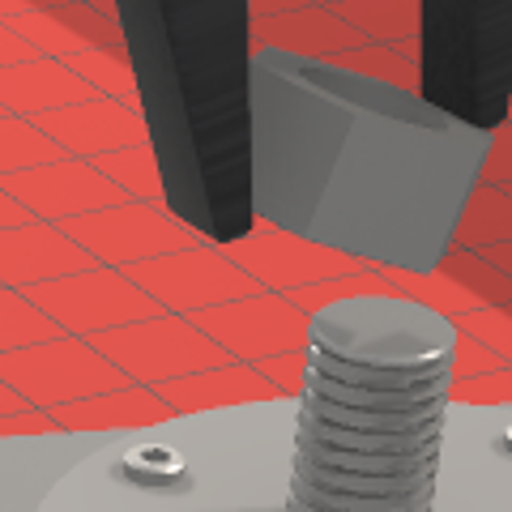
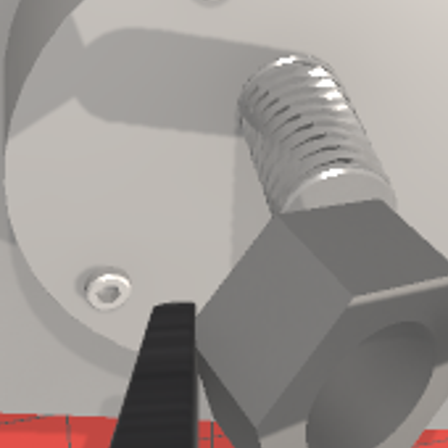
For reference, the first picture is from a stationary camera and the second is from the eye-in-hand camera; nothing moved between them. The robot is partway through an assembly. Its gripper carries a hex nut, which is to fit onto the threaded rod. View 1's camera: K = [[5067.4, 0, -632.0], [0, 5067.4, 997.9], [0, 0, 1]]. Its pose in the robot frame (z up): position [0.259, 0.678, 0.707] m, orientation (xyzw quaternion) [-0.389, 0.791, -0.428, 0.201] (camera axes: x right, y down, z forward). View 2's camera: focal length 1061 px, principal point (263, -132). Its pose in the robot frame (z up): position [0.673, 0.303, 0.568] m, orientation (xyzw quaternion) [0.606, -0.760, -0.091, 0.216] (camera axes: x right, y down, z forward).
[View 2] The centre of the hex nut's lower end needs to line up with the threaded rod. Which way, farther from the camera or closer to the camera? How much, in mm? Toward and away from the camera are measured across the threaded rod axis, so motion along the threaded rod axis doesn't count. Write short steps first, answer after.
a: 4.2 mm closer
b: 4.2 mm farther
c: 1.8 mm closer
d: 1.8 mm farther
View 2: leading end at (296, 305), threaded rod at (338, 220)
View 1: leading end at (322, 220), threaded rod at (383, 326)
Let g be the gap along the axis, d the offset away from view 2's camera, and s the offset to the right in view 2
s ≈ -8.0 mm
In view 2 it looks 6.4 mm out along the axis: 0.71 g + 0.7 d + 0.03 s = 6.4
In view 1 it looks 10.2 mm out along the axis: 0.9 g - 0.23 d + 0.36 s = 10.2
Solving: g = 13.5 mm, d = -4.2 mm
So: b
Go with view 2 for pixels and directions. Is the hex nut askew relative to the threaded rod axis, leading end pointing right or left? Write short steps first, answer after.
Leading end at (296, 305)
10 mm back along its center line: (351, 368)
If it were straight, that would be at (320, 380)
The difference has a component of 33.4 px right
At about 9.8 px/mm, that's 33.4 / 9.8 = 3.4 mm
Its rear end leans asin(3.4 / 10) = 20° that way, so its leading end points left
So: Left
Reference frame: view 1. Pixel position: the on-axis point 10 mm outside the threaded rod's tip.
(395, 240)
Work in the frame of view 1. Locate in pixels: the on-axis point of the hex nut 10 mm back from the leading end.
(359, 131)
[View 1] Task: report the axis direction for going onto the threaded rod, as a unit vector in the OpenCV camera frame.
[-0.02, 0.83, 0.55]
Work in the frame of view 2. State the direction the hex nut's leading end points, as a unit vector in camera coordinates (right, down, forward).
[-0.55, -0.33, 0.77]
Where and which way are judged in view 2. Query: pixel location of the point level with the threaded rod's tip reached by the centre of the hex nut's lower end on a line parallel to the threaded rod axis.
(269, 220)
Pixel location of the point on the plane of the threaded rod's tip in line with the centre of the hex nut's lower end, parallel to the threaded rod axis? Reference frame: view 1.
(307, 336)
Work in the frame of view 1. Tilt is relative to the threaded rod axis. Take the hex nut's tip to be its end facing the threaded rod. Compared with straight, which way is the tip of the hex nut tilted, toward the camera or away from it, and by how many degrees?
Toward the camera, 14°
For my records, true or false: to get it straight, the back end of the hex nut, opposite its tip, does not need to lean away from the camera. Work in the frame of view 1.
True
